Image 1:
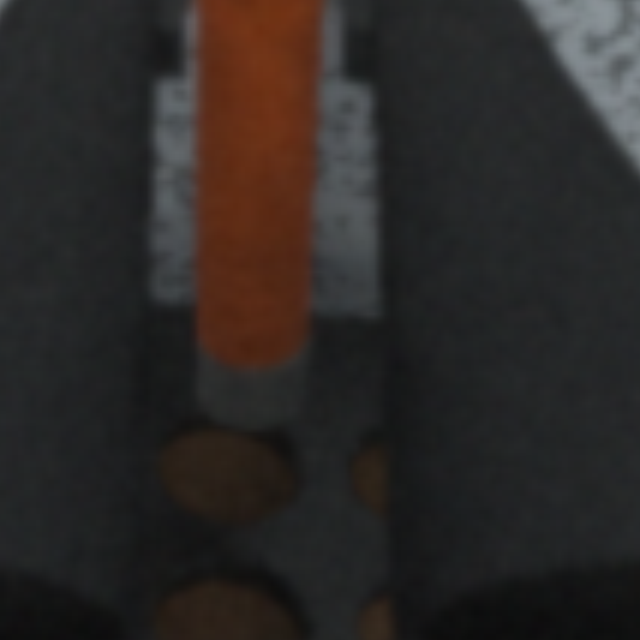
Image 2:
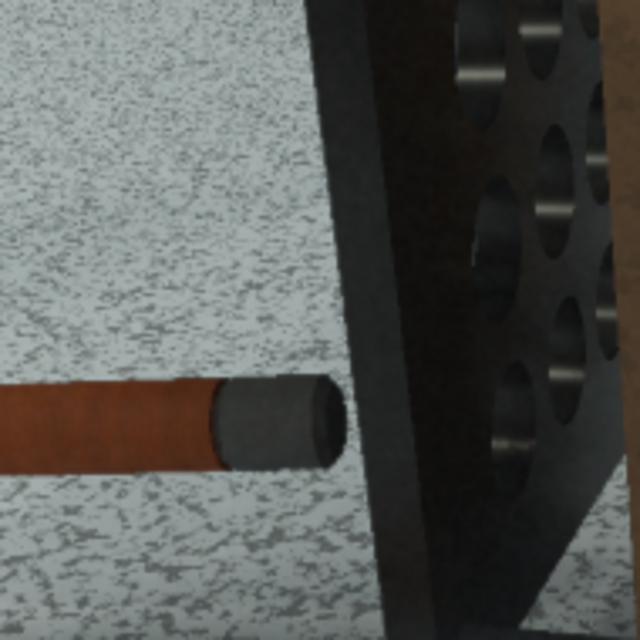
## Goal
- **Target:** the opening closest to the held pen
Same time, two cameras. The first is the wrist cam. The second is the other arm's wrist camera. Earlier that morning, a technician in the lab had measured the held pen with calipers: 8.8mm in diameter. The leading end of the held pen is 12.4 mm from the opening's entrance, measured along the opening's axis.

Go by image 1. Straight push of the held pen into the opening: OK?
No. Tilt the held pen's tail end 8° right, pivoting on its leading end. Then guide it straight in.
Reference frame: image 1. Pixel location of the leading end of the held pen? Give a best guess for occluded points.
(250, 394)
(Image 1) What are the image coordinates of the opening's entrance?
(230, 463)
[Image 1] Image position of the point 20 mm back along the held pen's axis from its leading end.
(253, 260)
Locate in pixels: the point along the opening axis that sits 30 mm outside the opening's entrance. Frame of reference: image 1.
(283, 283)
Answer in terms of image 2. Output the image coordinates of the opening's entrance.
(465, 428)
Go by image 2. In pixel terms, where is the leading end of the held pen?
(336, 421)
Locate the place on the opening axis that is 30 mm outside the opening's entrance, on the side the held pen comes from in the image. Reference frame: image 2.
(164, 411)
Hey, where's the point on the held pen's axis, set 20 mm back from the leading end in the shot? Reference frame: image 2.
(131, 426)
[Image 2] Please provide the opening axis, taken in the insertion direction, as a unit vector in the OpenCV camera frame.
[0.96, 0.06, -0.28]
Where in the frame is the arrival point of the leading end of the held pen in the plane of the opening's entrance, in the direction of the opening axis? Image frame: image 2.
(465, 428)
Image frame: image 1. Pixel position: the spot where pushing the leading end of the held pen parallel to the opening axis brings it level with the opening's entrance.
(230, 463)
